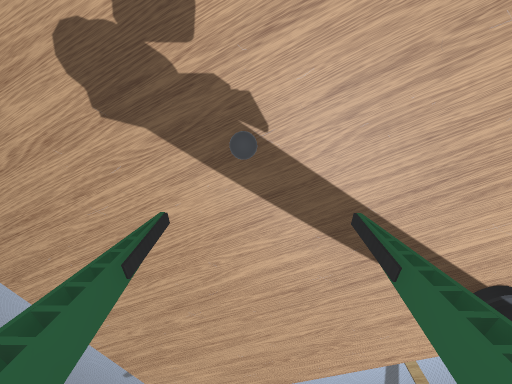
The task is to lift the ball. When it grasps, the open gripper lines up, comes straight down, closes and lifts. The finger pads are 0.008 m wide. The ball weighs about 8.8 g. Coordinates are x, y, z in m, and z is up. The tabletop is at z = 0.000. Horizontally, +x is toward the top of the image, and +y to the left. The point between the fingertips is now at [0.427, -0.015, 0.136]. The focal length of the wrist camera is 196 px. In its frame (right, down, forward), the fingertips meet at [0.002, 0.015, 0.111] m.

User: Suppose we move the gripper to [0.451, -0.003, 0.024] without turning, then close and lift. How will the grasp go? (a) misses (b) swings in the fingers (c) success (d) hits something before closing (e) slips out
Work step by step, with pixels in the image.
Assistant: Open fingertips: [197, 138] and [298, 138]
Their height above the table: 0.024 m
Way in: clear.
The fingers overlap it by 0.005 m from their tips.
They meet a corner or a slope.
That's too steep for friction to hold.
Answer: e

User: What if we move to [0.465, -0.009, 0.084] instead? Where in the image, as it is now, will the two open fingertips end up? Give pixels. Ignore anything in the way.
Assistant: [179, 134] and [323, 134]

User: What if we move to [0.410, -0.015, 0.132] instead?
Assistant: [176, 237] and [344, 238]
